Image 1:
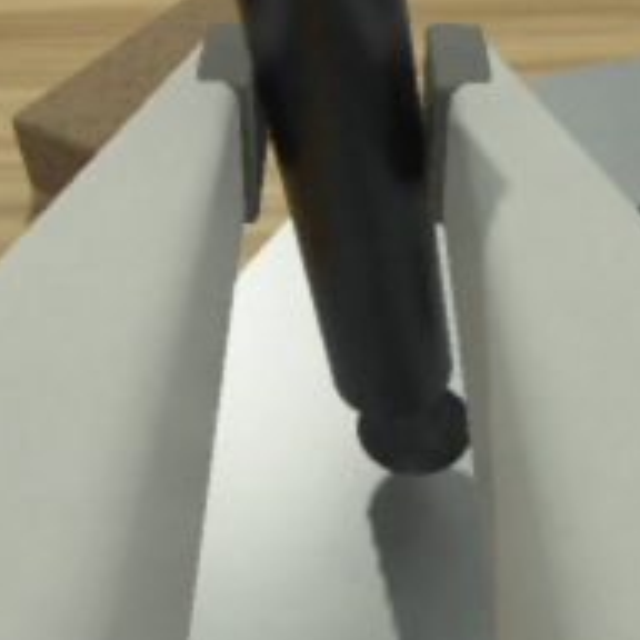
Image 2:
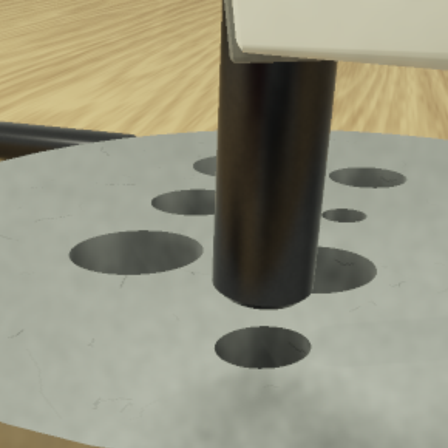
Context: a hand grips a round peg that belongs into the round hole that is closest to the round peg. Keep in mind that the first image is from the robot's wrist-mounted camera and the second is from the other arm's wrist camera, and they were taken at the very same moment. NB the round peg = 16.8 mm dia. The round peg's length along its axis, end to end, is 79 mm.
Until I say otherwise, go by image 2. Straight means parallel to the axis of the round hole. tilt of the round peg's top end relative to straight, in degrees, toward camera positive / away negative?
+5°
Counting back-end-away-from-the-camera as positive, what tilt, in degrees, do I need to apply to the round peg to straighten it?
5 degrees
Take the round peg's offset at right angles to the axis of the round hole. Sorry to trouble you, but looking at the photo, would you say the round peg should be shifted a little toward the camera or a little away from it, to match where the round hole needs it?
away
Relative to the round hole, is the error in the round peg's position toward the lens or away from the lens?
Toward the lens
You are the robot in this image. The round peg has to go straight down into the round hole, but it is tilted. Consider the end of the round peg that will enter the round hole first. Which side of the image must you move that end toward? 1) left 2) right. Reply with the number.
2
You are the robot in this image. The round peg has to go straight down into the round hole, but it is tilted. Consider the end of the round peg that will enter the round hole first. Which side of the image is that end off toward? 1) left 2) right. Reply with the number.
1
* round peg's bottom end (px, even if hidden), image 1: (393, 371)
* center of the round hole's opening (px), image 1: (414, 425)
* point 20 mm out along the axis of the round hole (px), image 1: (410, 329)
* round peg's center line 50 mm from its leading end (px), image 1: (339, 93)
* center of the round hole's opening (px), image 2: (263, 346)
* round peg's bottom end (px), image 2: (262, 289)
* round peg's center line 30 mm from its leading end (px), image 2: (275, 111)
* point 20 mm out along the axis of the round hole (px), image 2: (260, 239)
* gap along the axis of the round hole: 12 mm
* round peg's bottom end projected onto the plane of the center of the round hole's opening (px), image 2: (264, 353)
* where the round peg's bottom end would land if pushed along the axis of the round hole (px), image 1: (396, 428)
